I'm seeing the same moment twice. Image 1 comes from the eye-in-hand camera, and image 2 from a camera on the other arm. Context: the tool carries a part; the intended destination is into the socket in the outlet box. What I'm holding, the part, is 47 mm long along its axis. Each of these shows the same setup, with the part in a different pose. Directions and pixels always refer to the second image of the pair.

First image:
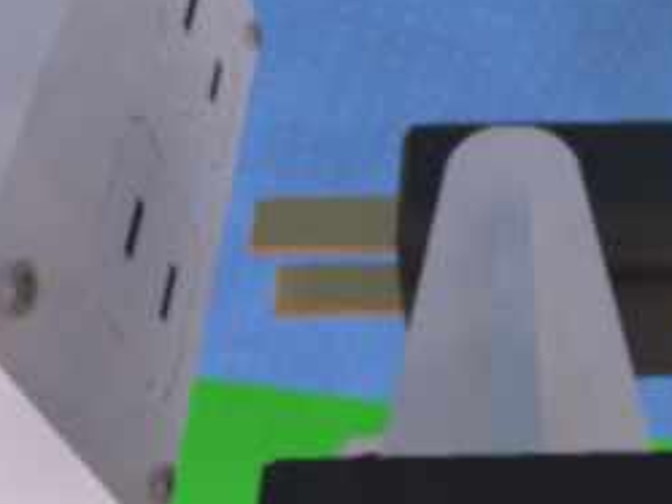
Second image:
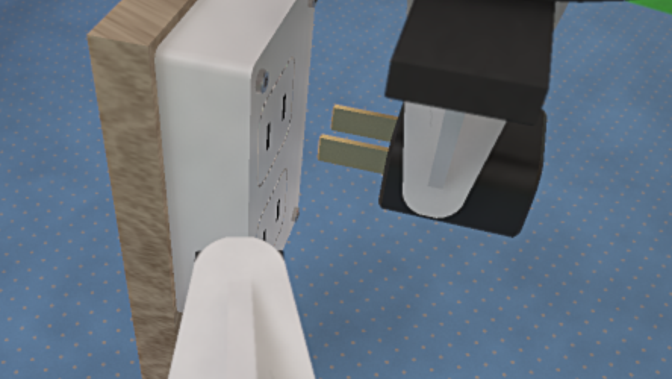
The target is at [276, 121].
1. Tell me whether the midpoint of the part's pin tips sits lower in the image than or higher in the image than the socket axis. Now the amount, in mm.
0.0 mm

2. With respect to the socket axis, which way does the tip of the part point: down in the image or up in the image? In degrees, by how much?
0°

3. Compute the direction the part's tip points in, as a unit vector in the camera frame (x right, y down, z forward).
[-0.95, -0.24, 0.21]

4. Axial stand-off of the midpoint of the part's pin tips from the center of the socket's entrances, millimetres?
12.0 mm

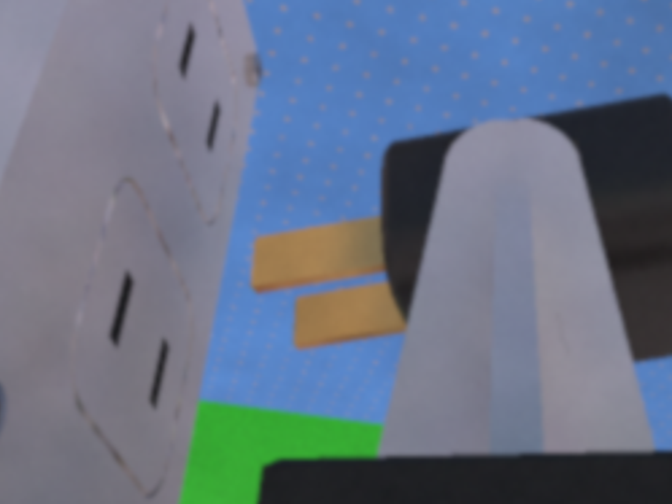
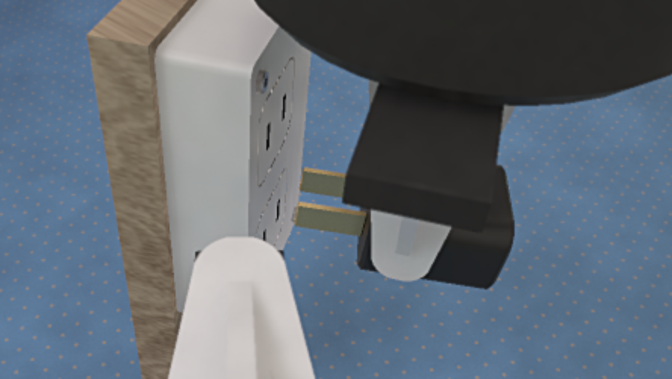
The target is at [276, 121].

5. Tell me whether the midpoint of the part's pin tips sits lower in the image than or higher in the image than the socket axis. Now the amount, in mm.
Lower, 15.8 mm

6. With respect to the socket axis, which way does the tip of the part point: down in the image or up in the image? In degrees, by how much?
Down, 3°

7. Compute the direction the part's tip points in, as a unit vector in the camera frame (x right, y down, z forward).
[-0.99, -0.16, 0.03]

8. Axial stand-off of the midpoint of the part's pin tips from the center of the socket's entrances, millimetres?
9.2 mm

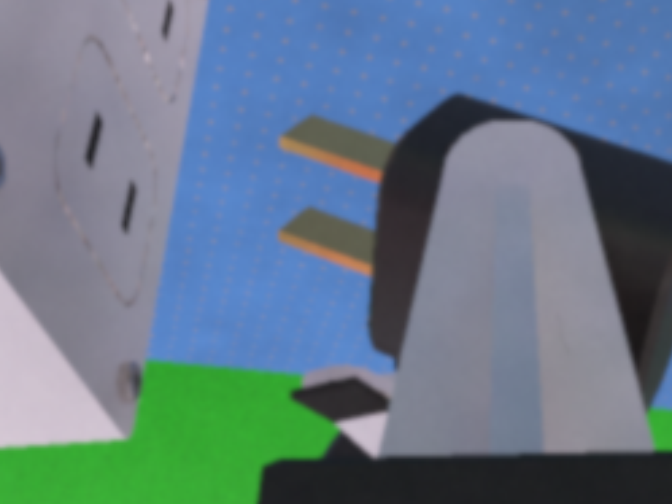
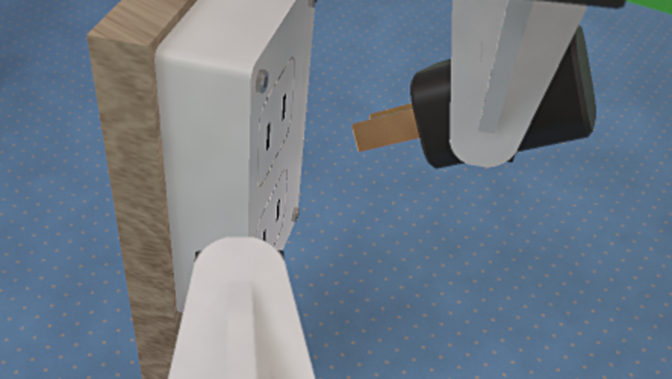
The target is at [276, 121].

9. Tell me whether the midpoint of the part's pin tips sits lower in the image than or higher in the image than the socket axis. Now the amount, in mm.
Higher, 1.5 mm

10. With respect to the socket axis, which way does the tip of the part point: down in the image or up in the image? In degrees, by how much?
Down, 23°

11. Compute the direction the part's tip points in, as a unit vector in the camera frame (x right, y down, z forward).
[-0.85, 0.13, 0.51]

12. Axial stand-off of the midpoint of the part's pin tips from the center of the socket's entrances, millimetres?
20.8 mm

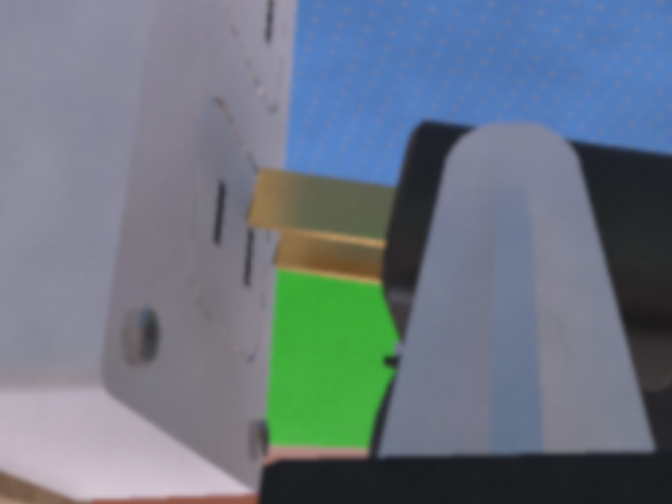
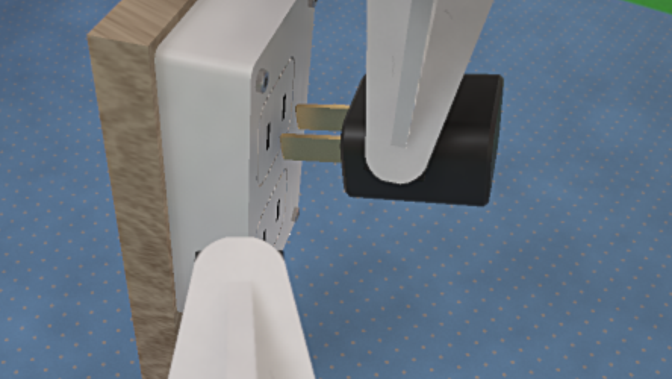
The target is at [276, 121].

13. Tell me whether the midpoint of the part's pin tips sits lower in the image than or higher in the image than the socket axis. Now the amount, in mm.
Lower, 1.5 mm

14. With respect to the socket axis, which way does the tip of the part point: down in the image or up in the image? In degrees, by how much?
Down, 9°

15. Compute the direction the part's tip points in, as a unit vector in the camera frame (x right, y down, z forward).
[-0.93, -0.11, 0.34]

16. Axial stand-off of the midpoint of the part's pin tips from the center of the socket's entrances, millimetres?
3.3 mm

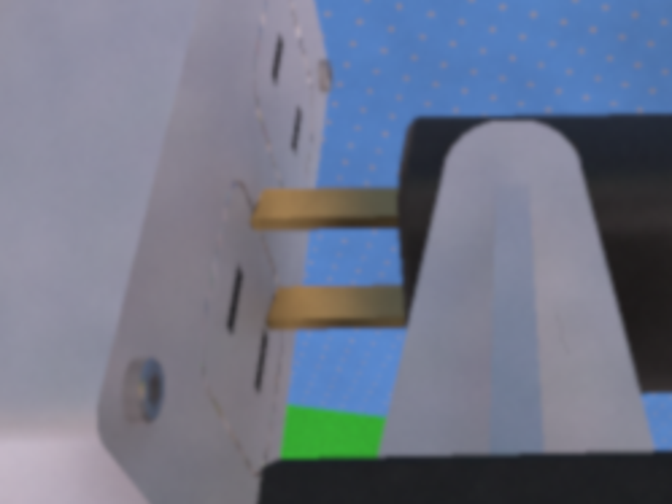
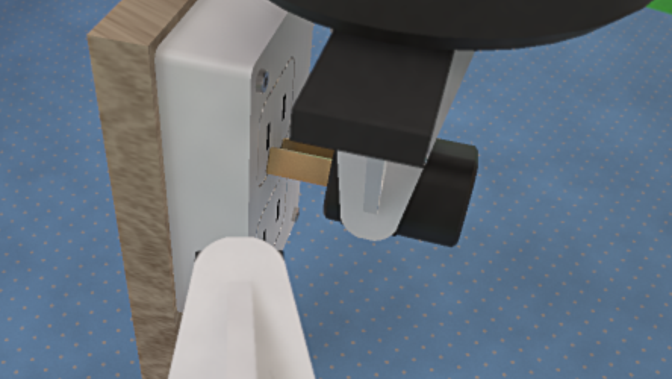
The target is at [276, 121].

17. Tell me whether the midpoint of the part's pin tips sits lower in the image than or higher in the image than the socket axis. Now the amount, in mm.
Lower, 7.7 mm

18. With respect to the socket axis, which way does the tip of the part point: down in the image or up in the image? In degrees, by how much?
0°

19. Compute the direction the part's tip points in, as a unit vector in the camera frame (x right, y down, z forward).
[-0.95, -0.24, 0.21]

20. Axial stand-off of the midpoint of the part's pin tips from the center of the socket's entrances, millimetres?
0.2 mm

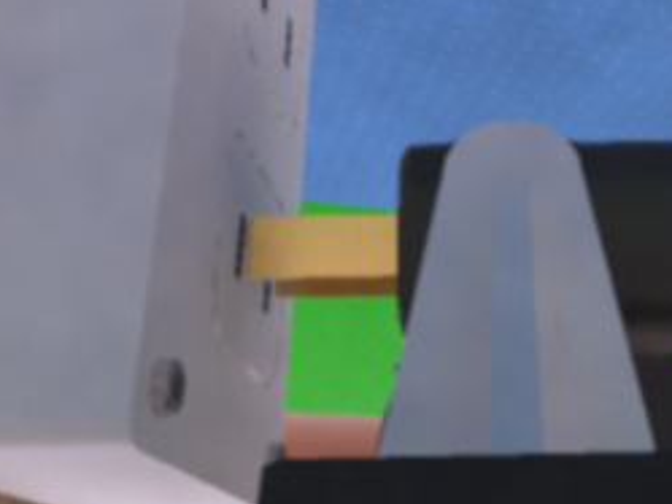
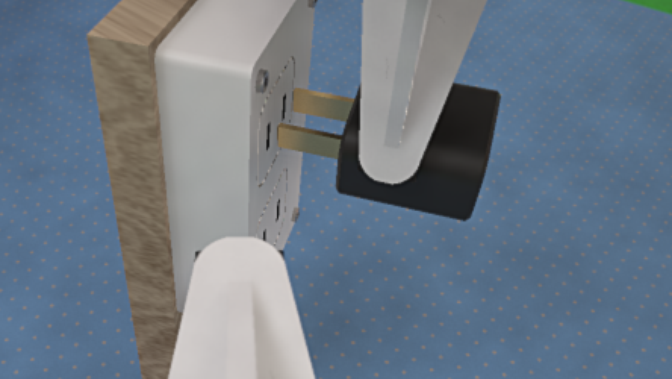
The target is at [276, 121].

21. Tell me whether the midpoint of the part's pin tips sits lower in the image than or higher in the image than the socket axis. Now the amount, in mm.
Higher, 1.6 mm

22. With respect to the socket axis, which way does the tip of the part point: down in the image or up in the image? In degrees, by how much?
0°

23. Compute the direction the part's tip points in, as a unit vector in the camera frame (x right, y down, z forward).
[-0.95, -0.24, 0.21]

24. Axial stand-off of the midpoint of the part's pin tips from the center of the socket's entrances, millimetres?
1.5 mm
